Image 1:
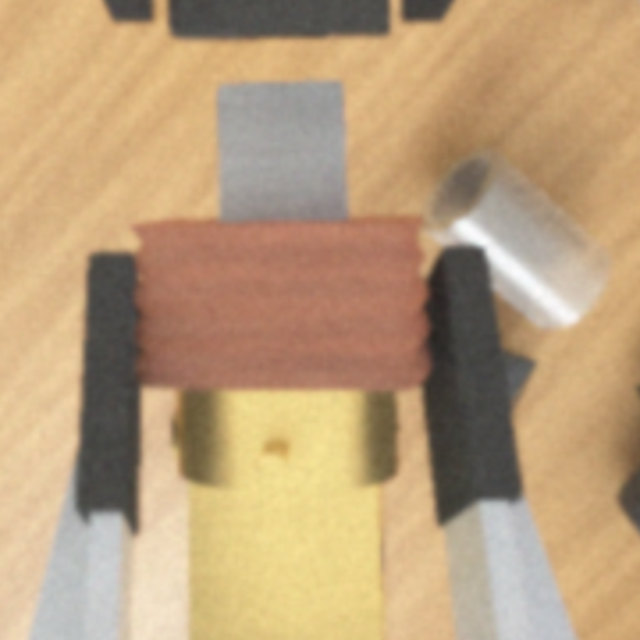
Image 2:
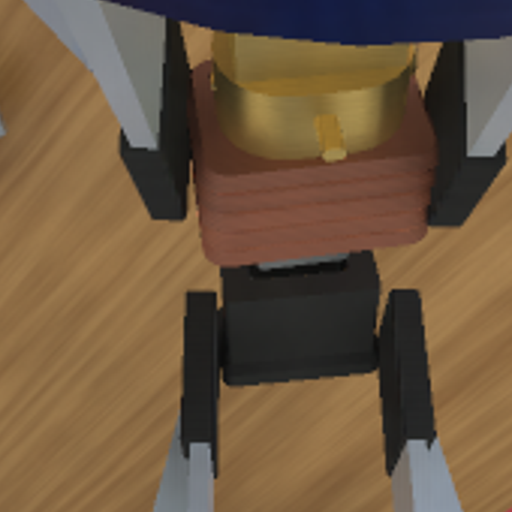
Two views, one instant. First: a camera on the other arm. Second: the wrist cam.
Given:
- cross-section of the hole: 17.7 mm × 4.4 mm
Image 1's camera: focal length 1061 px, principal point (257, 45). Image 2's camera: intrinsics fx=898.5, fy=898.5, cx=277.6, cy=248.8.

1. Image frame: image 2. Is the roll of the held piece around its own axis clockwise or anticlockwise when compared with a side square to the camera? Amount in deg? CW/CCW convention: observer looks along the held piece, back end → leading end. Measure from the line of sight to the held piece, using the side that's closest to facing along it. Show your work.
Across its leading end, its midline runs from (258, 263) to (345, 253)
Square to the camera, that would run from (258, 256) to (346, 260)
So it's rolled about 12° anticlockwise
Answer: 12° anticlockwise
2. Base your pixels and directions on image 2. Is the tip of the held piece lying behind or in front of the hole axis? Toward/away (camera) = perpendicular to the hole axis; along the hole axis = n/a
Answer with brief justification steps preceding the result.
Image 2: leading end at (302, 258), hole at (298, 265)
Image 1: leading end at (280, 82), hole at (282, 36)
Let g be the gap along the axis, d the offset away from image 2's camera, and s the offset to the right in image 2
s ≈ 0.7 mm
In image 2 it looks 1.1 mm out along the axis: 0.67 g + 0.74 d = 1.1
In image 1 it looks 5.8 mm out along the axis: 1.0 g + 0.06 d - 0.01 s = 5.8
Solving: g = 6.0 mm, d = -4.0 mm
Answer: In front
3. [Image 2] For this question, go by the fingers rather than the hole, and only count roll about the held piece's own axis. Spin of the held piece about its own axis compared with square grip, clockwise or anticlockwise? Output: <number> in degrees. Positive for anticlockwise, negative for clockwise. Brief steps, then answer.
Across its leading end, its midline runs from (258, 263) to (345, 253)
Square in the fingers, that would run from (258, 257) to (346, 259)
So it's rolled about 11° anticlockwise
Answer: 11
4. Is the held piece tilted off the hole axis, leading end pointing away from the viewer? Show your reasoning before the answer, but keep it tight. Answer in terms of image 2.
If it were straight, the held piece would be seen about 42° from end-on
It's seen about 38° from end-on
Its back end leans 42 - 38 = 4° toward the viewer, so its leading end points away from the viewer
Answer: Yes
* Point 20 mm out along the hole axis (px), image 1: (285, 190)
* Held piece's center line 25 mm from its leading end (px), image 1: (284, 283)
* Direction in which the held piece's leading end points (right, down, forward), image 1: [-0.02, -0.99, 0.13]
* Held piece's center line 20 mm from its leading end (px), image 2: (306, 179)
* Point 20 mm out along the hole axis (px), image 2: (300, 183)
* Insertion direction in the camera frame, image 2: [0.00, 0.68, 0.73]
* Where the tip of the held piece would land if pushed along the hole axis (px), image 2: (301, 281)
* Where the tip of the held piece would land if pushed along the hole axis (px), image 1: (279, 34)
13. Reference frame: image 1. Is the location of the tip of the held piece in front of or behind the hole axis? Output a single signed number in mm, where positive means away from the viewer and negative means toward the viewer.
-4.0
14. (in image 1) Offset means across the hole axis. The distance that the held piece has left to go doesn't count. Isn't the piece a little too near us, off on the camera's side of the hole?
Yes
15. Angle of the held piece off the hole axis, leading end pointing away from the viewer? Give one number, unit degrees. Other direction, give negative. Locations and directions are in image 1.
4
